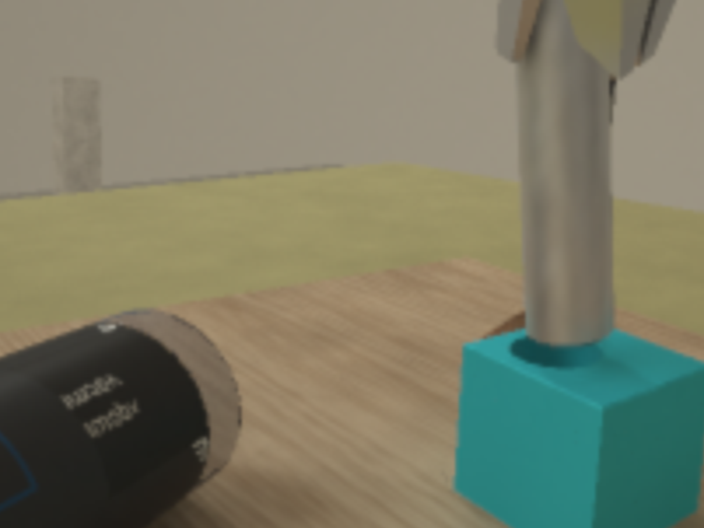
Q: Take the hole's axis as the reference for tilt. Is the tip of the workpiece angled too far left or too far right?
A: Too far right

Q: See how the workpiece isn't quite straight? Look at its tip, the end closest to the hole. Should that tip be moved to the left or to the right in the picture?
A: Left

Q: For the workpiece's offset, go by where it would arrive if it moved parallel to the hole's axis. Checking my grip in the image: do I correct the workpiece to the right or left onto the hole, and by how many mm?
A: Left, 4 mm

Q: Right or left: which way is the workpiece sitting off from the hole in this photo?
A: right

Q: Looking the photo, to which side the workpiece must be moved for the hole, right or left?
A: Left
